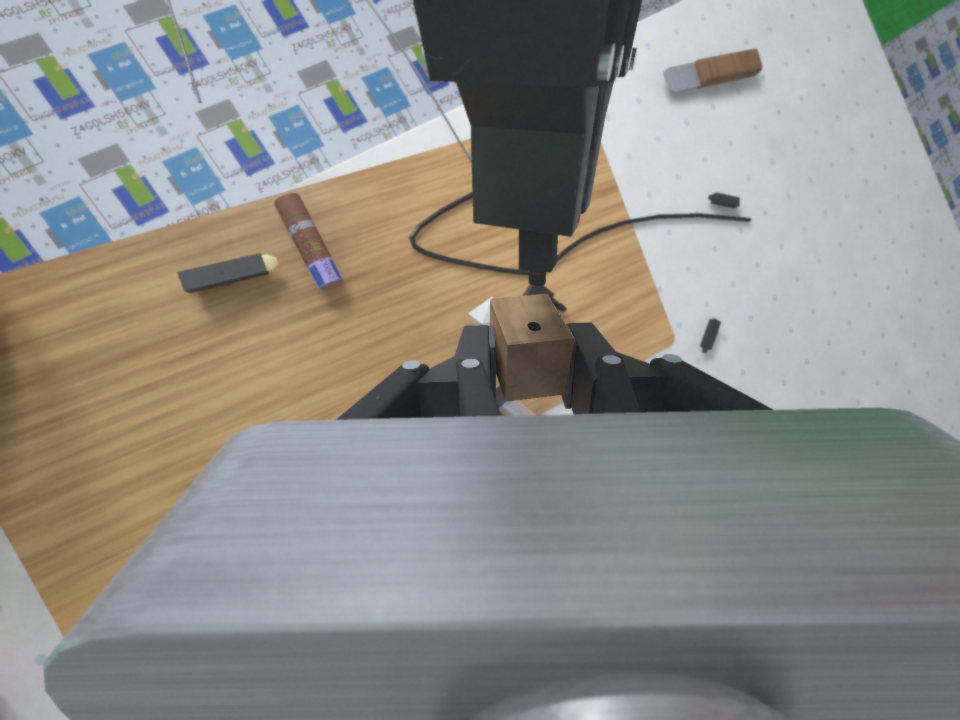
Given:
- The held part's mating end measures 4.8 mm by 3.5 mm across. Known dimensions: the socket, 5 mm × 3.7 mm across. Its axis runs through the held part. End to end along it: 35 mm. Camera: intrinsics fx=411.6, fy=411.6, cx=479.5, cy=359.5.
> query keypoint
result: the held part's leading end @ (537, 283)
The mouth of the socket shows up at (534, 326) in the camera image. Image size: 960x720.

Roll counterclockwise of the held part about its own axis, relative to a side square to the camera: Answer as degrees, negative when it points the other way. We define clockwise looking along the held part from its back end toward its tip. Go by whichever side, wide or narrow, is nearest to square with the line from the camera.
-13
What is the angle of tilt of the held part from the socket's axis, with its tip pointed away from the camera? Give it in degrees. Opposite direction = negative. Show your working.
If it were straight, the held part would be seen about 63° from end-on
It's seen about 66° from end-on
Its back end leans 66 - 63 = 3° away from the camera, so its tip points towards the camera
=> -3
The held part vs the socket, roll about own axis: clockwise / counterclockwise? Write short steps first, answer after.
Across its tip, its midline runs from (528, 282) to (545, 284)
Matched to the socket, that would run from (534, 279) to (539, 286)
So it's rolled about 60° counterclockwise
=> counterclockwise
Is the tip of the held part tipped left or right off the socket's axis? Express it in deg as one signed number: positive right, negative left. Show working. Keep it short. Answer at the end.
Tip at (537, 283)
10 mm back along its center line: (538, 247)
If it were straight, that would be at (540, 248)
The difference has a component of 2.0 px left
At about 3.86 px/mm, that's 2.0 / 3.86 = 0.5 mm
Its back end leans asin(0.5 / 10) = 3° that way, so its tip points right
=> 3
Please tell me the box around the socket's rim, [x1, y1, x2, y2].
[527, 321, 541, 331]
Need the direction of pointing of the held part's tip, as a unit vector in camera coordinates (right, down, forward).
[0.05, 0.83, 0.56]
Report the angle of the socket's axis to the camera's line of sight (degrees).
57°
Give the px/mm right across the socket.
3.4
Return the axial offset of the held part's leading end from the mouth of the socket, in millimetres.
13.3 mm
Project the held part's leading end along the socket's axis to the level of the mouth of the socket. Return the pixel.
(533, 323)
